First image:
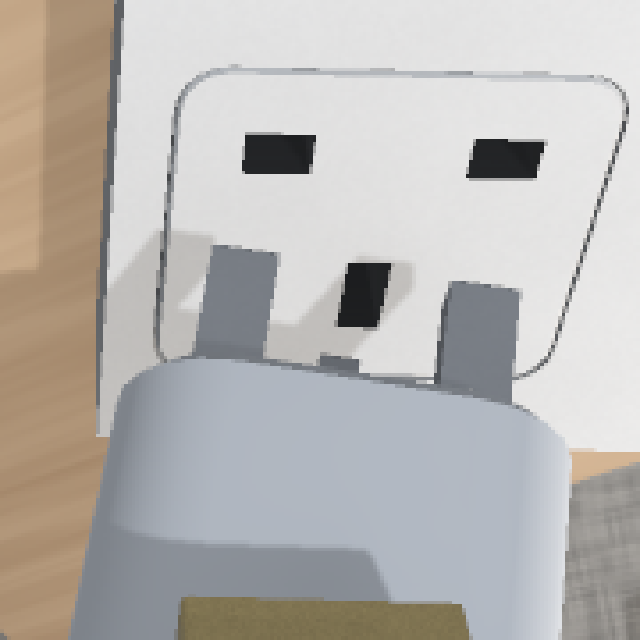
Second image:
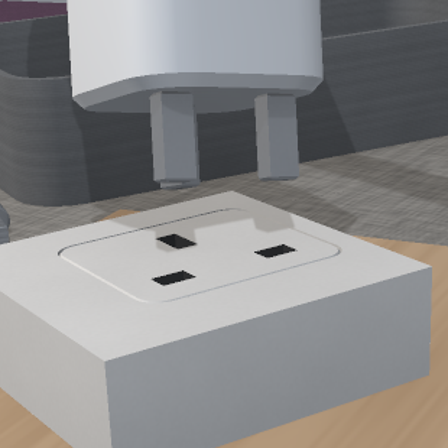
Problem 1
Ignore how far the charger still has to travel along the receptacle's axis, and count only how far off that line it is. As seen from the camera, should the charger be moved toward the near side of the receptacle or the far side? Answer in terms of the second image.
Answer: near

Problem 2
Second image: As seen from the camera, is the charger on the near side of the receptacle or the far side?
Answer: far

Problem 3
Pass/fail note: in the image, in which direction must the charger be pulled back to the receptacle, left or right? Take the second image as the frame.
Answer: Left

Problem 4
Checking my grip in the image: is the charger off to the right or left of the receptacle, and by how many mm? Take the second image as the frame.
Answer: Right, 1.3 mm

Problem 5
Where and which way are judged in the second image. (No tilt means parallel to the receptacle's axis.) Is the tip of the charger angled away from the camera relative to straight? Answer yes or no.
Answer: no
